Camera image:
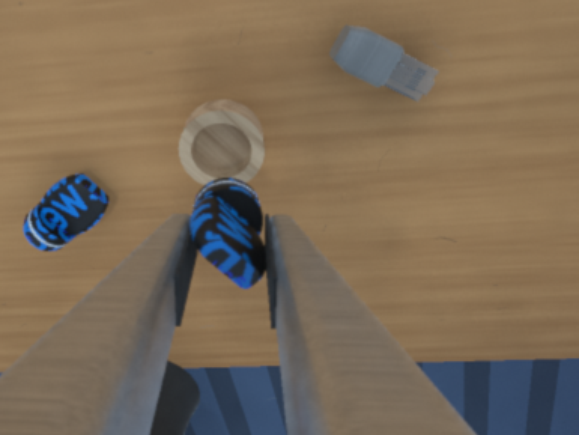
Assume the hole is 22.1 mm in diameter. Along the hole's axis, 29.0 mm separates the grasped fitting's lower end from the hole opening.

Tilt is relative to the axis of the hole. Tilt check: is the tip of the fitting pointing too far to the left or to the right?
left
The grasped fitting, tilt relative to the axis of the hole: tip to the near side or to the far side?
Far side
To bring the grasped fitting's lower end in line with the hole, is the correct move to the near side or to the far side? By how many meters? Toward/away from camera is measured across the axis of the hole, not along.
Near side, 0.0043 m
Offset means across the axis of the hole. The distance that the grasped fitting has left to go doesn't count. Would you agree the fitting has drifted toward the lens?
No
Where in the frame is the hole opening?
(221, 151)
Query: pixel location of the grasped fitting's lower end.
(226, 205)
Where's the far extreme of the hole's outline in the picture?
(218, 178)
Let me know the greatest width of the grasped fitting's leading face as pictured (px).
56 px
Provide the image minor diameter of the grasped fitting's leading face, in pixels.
51 px
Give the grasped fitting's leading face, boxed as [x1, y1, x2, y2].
[198, 178, 254, 230]
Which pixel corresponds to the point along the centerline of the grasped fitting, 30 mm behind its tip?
(230, 256)
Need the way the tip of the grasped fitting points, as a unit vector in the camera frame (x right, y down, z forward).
[-0.03, -0.31, 0.95]
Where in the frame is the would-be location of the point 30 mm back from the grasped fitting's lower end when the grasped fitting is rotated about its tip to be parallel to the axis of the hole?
(221, 270)
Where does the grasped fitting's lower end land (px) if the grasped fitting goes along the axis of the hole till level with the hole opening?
(229, 163)
